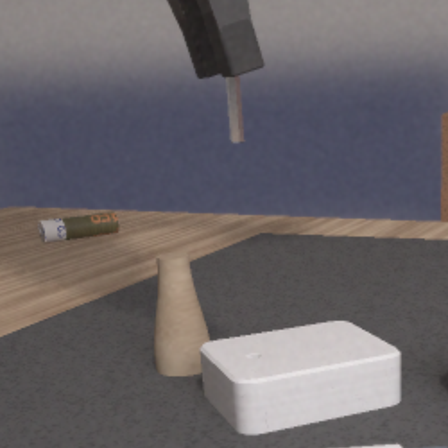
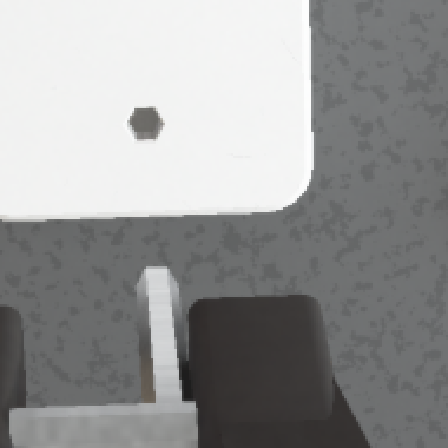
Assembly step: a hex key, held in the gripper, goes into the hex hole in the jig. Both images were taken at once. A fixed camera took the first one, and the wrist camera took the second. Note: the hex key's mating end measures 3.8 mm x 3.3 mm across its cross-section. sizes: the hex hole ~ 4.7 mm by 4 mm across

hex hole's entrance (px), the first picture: (253, 356)
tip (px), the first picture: (237, 142)
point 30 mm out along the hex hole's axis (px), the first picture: (246, 258)
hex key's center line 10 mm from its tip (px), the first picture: (234, 104)
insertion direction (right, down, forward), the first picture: [0.04, 0.93, 0.36]
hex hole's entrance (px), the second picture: (144, 124)
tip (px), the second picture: (156, 284)
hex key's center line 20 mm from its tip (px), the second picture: (164, 365)
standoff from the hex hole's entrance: 62.9 mm
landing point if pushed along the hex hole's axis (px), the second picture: (145, 123)
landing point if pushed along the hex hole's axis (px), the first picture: (254, 356)
